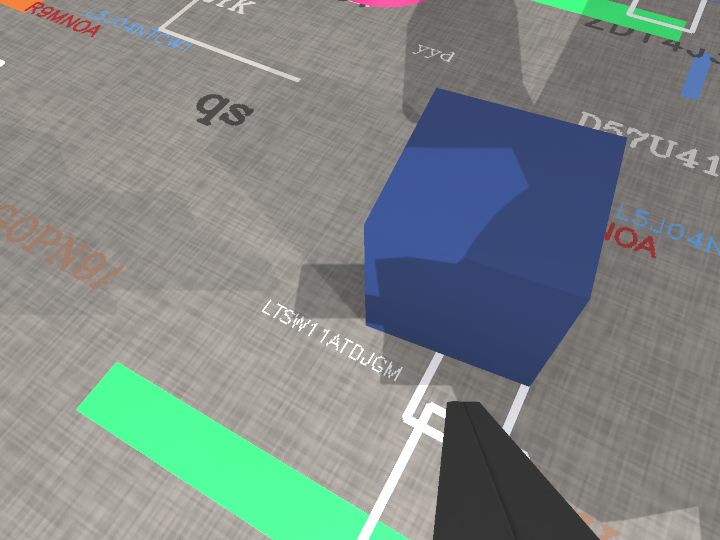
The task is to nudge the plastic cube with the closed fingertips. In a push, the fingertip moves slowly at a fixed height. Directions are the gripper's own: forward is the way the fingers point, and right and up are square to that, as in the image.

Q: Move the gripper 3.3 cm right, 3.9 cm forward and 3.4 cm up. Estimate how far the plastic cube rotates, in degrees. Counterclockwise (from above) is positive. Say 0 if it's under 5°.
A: 32

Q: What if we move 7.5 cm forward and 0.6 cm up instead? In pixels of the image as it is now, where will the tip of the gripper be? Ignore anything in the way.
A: [426, 283]

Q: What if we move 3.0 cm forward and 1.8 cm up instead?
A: [445, 290]

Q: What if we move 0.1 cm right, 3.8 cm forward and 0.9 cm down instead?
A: [443, 371]
